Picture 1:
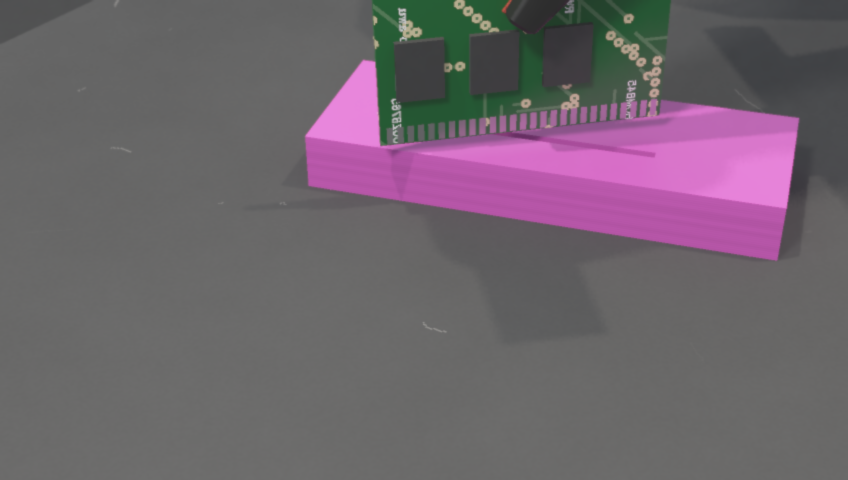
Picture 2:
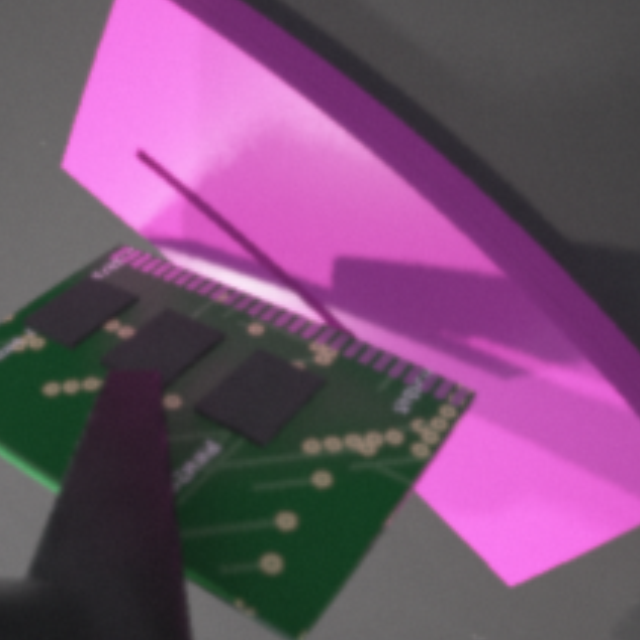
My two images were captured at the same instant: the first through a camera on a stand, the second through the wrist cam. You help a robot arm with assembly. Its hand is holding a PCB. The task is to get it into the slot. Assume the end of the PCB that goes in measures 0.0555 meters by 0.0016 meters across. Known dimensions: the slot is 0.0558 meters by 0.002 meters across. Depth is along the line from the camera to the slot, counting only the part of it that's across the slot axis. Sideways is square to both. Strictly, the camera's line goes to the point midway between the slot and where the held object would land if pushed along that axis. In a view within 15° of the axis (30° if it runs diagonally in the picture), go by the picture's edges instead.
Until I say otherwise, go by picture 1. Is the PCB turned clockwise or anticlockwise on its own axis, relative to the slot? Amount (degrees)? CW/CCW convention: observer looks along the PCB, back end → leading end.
27° anticlockwise
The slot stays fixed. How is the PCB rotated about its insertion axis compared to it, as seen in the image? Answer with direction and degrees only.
counterclockwise 27 degrees
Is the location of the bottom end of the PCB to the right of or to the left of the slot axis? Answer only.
Right
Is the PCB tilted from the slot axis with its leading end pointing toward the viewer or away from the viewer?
Away
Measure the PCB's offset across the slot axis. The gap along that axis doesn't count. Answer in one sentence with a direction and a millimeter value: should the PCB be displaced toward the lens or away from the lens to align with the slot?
It should be displaced 3 mm away from the lens.
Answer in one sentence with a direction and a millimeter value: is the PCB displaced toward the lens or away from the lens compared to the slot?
It is displaced 3 mm toward the lens.
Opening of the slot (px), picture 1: (513, 135)
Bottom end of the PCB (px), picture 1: (520, 129)
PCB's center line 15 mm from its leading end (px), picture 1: (522, 61)
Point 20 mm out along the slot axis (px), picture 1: (517, 42)
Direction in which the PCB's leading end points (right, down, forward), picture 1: [0.02, 0.80, 0.60]
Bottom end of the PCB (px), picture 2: (279, 308)
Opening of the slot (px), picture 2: (287, 280)
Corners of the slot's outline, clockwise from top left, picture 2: (140, 147), (445, 422), (436, 429), (136, 158)
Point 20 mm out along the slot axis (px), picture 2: (193, 355)
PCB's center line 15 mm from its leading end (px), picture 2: (208, 369)
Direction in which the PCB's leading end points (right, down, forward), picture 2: [0.61, -0.61, 0.51]
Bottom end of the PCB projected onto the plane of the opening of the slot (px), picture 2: (290, 299)
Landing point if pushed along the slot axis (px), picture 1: (520, 141)
